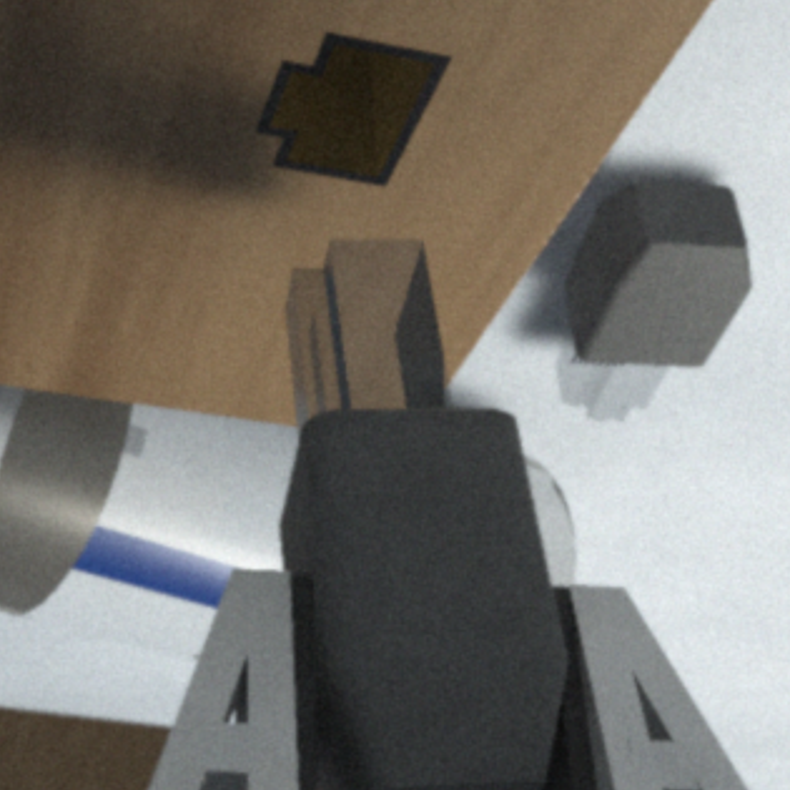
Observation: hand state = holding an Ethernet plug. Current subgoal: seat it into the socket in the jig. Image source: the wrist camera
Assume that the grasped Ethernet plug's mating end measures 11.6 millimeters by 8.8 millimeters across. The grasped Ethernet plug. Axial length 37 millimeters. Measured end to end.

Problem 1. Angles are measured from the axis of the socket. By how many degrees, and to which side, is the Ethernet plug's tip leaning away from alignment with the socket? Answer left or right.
4.3 degrees, left
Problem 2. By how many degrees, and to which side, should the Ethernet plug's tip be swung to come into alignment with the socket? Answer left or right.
4.3 degrees, right
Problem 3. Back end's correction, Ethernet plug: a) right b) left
b
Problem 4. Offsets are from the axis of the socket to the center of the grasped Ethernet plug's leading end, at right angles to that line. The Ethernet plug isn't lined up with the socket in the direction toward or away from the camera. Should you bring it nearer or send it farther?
Nearer
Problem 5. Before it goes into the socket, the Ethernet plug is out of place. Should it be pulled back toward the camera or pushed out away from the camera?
Pulled back
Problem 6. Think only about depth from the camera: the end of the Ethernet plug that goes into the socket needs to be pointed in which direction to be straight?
Away from the camera
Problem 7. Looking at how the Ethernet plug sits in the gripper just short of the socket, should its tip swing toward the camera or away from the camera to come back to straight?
Its tip should swing 1.8° away from the camera.
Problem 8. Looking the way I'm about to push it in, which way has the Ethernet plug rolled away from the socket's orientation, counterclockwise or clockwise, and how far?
Counterclockwise, 9.5°.
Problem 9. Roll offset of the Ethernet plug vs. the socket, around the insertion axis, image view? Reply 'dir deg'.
ccw 9.5
